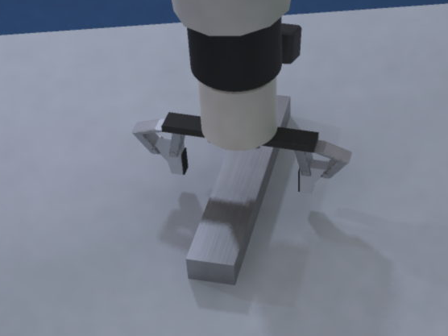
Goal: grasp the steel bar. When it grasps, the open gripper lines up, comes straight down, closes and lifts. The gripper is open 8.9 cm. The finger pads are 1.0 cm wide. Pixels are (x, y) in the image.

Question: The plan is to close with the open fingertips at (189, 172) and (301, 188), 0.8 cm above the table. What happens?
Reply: It's held firmly, and lifts cleanly.
